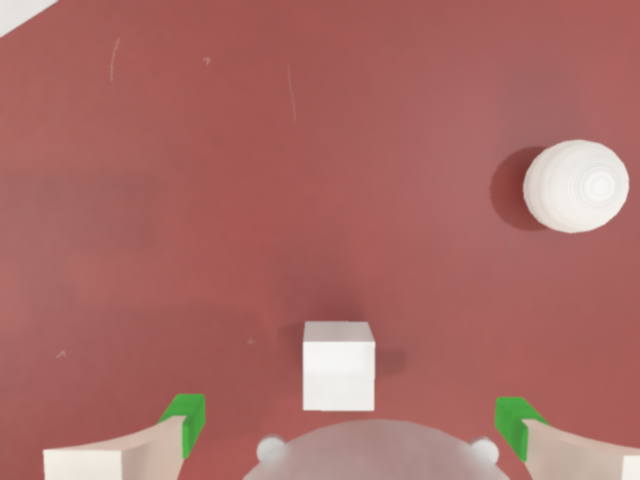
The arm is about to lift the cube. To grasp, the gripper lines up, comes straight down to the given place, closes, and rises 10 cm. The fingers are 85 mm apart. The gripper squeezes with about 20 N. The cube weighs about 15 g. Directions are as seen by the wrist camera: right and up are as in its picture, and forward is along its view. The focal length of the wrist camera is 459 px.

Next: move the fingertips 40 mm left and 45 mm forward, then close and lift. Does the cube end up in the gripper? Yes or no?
No

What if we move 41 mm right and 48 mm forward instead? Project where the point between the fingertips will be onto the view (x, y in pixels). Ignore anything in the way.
(445, 365)

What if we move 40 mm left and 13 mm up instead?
(214, 365)

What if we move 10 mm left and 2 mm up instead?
(316, 402)
